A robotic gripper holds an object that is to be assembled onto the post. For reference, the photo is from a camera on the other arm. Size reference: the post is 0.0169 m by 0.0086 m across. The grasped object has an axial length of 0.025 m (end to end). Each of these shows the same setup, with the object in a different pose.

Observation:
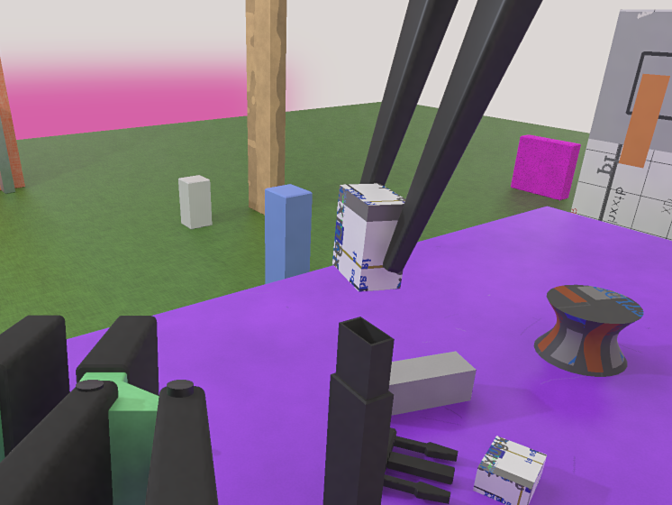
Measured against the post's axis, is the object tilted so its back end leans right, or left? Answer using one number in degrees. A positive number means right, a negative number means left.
+1.9
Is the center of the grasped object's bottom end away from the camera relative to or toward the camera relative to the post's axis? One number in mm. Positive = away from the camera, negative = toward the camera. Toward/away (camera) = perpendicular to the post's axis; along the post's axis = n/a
-2.0
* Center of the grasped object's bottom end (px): [364, 276]
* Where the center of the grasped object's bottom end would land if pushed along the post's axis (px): [360, 333]

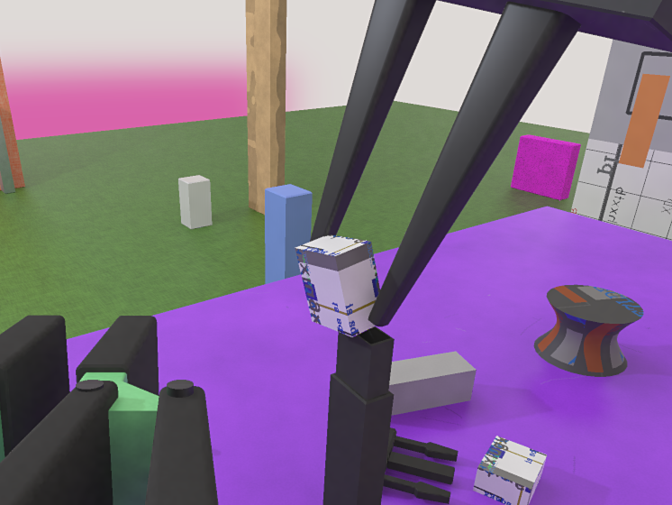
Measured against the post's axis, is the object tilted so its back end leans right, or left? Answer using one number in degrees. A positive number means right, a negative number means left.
-14.5
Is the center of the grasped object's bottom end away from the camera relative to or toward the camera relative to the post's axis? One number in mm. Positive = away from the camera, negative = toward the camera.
-3.6
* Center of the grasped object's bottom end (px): [347, 321]
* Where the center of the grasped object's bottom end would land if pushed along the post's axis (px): [346, 334]

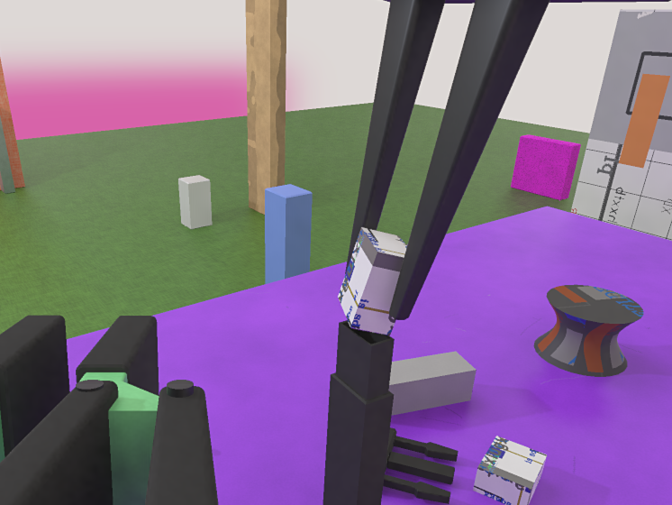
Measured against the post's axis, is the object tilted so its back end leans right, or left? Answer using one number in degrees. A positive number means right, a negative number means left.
+14.0
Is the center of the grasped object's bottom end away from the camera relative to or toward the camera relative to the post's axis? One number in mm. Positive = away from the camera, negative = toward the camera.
+2.6
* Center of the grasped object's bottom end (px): [362, 316]
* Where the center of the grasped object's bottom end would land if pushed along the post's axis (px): [361, 326]

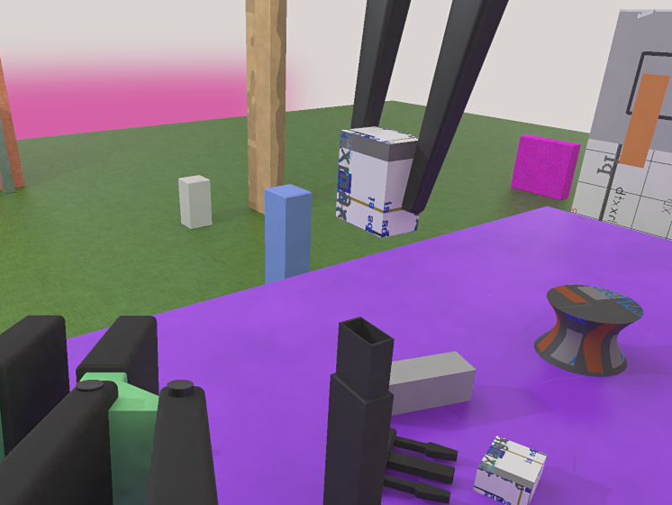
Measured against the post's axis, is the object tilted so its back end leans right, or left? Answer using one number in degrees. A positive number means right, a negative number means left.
0.0
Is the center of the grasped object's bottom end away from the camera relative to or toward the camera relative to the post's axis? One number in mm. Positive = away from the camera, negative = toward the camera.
0.0
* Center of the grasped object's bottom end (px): [375, 223]
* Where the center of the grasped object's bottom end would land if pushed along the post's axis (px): [365, 330]

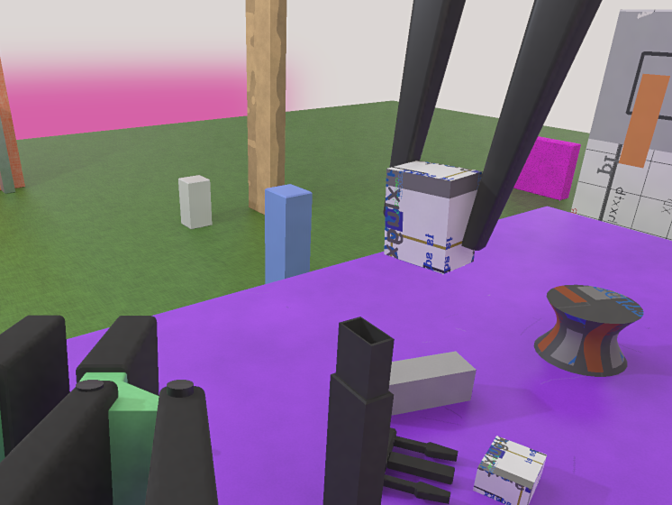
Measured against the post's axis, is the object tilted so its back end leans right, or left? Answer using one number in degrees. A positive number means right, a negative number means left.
-3.7
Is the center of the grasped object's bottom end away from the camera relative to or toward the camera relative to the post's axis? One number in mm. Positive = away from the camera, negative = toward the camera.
-4.1
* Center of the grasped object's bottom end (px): [427, 258]
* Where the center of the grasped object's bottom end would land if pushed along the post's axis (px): [416, 342]

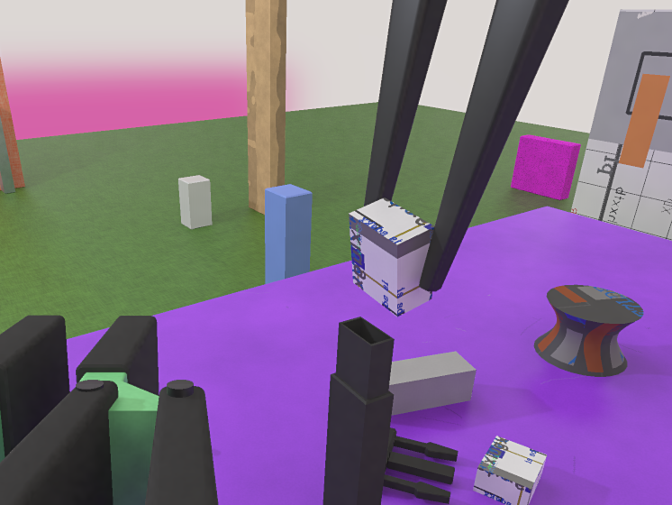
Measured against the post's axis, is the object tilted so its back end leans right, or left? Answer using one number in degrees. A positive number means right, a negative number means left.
-5.4
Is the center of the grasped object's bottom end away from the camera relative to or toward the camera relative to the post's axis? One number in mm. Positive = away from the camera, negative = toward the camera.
-0.5
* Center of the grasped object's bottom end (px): [391, 291]
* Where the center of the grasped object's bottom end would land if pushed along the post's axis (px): [386, 333]

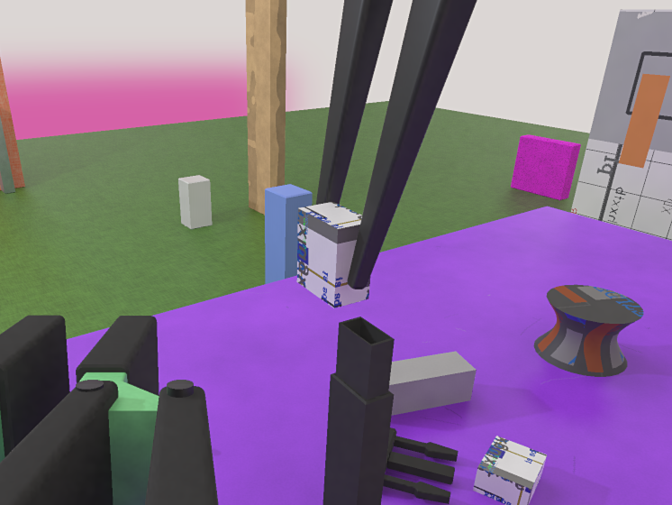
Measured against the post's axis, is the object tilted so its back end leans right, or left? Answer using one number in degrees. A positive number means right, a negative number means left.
-0.4
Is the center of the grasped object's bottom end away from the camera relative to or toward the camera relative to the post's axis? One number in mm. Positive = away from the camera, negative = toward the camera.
+3.6
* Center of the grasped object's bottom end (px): [331, 291]
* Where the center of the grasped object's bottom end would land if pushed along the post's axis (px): [330, 322]

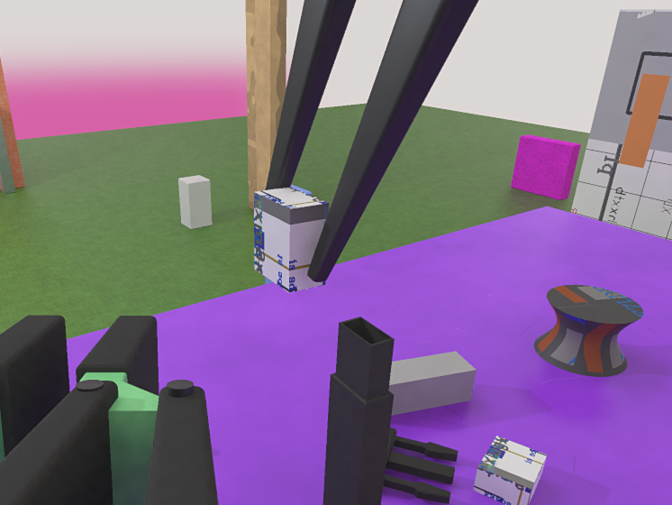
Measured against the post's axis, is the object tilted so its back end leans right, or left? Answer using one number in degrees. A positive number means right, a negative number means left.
-0.2
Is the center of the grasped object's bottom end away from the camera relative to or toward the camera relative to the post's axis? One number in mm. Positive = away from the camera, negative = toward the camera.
+0.9
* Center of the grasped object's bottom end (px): [289, 277]
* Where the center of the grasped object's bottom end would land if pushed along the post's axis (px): [288, 325]
